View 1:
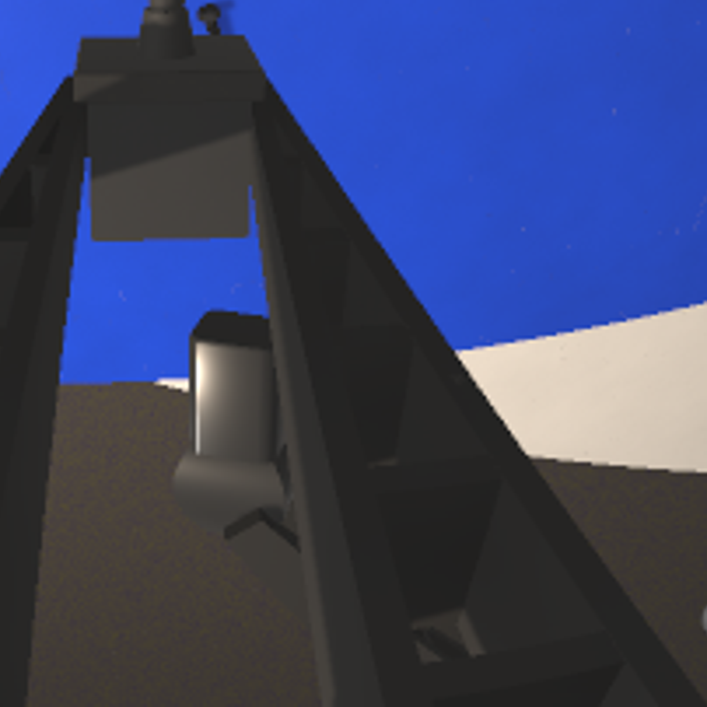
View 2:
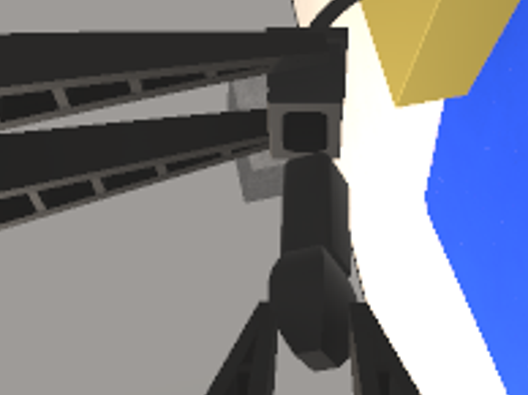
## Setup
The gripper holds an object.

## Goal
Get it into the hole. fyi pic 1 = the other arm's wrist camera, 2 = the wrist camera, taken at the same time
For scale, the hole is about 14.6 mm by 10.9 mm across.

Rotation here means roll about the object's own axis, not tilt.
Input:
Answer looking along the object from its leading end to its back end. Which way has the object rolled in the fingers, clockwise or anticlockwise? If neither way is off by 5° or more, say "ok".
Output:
clockwise
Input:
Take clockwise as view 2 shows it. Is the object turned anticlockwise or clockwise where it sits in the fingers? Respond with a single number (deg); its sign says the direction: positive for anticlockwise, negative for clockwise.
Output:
23.3
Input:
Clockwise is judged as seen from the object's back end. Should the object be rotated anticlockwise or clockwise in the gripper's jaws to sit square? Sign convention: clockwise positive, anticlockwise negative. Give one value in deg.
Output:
23.3
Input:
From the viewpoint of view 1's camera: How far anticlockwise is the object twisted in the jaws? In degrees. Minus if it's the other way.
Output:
-23.3
